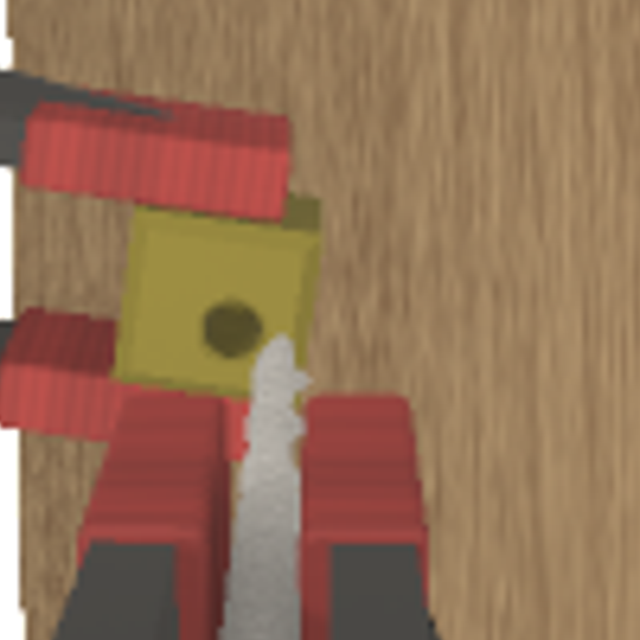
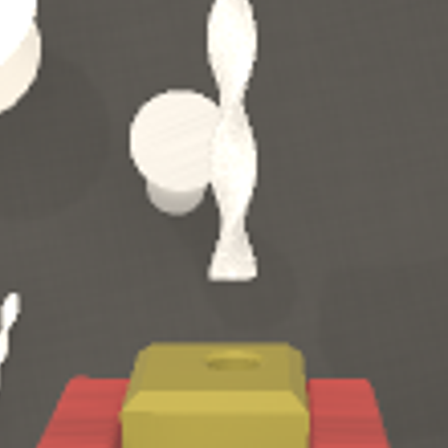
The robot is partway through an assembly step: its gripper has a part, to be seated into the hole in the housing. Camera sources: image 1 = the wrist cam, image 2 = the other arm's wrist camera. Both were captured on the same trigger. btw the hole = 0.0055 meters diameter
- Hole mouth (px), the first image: x=232, y=332
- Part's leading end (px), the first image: x=282, y=361
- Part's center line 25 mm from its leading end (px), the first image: x=275, y=452
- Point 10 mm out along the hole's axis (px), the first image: x=227, y=362
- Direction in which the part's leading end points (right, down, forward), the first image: [0.00, -0.02, 1.00]
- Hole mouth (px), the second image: x=233, y=360
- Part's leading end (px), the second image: x=232, y=276
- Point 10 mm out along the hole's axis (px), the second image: x=232, y=265
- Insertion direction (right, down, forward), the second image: [0.00, 1.00, 0.03]
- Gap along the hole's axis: 7.6 mm
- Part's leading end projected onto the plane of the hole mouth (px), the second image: x=233, y=346
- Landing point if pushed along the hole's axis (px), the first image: x=284, y=338

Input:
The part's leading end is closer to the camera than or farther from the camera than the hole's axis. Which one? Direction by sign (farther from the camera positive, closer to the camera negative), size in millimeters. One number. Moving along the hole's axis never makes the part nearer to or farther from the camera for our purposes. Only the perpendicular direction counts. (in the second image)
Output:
+4.9

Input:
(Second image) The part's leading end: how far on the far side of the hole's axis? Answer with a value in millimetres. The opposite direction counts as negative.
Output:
+4.9

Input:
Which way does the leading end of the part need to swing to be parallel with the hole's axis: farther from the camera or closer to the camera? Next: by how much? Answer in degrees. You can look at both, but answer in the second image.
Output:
0°

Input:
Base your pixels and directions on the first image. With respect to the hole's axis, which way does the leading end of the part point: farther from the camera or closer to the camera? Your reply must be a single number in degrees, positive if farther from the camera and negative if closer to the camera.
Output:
0
